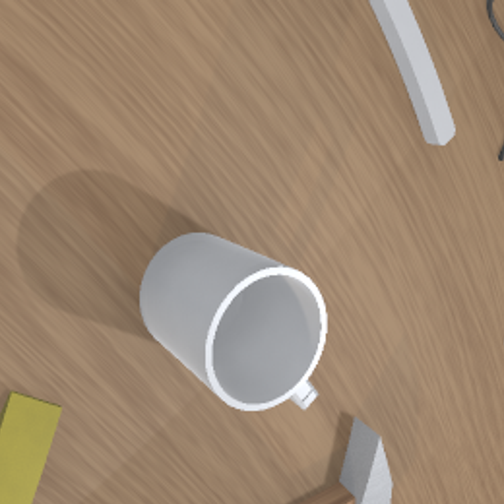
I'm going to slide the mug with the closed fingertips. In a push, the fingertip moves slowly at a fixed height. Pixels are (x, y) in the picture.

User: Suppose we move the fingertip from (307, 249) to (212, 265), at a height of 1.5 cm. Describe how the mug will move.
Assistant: It slides, and turns counterclockwise by about 50° (seen from above).

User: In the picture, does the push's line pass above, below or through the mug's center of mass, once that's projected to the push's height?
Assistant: Above it

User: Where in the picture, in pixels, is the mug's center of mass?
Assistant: (229, 318)
